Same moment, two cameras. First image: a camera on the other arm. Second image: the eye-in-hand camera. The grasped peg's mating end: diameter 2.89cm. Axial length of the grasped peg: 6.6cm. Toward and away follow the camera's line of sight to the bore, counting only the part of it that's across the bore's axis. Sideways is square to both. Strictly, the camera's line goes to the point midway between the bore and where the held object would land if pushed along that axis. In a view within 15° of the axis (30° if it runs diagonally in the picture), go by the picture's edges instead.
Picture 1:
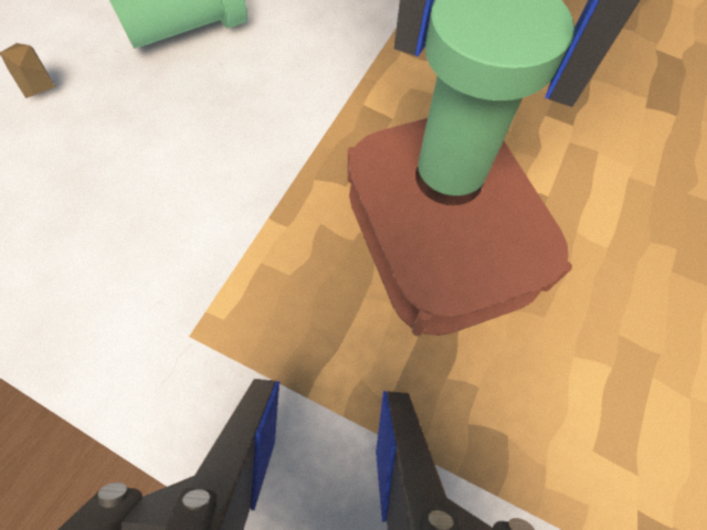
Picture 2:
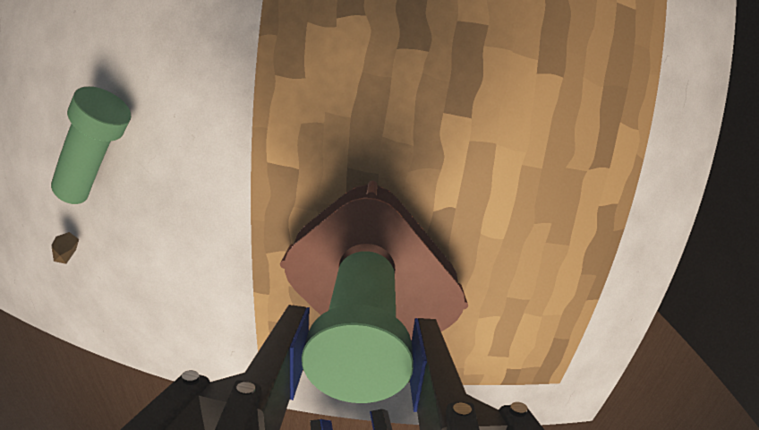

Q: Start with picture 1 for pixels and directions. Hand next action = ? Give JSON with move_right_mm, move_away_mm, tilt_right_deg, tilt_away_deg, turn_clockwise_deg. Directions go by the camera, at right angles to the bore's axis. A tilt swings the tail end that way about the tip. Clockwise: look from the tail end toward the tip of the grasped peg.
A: {"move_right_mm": 0.1, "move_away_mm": 0.3, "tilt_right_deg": 0, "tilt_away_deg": 0, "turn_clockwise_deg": 0}
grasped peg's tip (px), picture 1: [452, 166]
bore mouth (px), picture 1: [449, 176]
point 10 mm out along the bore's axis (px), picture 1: [454, 161]
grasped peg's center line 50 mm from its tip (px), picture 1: [486, 65]
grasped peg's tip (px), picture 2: [366, 276]
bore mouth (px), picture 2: [366, 269]
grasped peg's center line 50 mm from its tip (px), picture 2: [359, 339]
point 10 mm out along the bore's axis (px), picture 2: [366, 279]
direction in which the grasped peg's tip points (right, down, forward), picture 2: [0.02, -0.34, 0.94]
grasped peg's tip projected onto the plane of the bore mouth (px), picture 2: [366, 269]
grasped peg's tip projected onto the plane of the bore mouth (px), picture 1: [449, 177]
